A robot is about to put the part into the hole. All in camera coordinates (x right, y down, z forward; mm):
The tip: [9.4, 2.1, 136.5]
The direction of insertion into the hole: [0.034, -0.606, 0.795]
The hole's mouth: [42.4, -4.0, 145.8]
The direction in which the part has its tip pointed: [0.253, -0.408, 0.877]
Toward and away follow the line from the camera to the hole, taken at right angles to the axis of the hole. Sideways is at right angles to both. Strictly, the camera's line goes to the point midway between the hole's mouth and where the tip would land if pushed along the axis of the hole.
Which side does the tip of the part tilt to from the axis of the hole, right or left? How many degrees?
9° right

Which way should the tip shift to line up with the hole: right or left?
Right

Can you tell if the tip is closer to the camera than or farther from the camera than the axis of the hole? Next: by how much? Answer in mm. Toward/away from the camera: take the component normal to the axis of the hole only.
8.9 mm closer

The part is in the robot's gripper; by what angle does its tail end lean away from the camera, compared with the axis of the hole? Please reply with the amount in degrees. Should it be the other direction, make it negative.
-15
